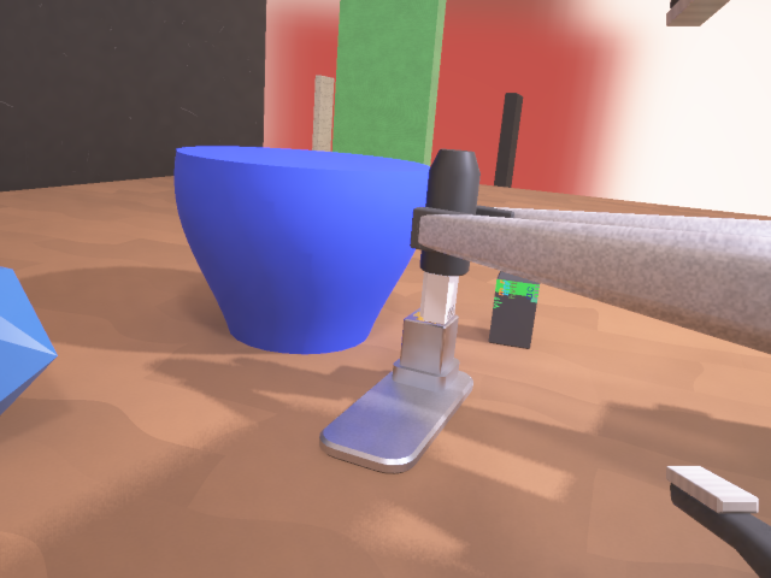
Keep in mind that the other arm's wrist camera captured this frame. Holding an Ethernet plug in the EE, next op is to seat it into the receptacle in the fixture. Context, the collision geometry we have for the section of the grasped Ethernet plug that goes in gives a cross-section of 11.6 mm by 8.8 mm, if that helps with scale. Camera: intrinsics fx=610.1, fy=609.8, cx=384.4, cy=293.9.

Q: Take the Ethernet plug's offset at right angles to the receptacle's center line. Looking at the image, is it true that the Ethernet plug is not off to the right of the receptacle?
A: No

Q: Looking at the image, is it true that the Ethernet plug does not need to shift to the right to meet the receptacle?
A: Yes

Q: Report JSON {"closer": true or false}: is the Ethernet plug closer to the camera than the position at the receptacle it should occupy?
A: {"closer": true}

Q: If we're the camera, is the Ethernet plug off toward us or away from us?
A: toward us
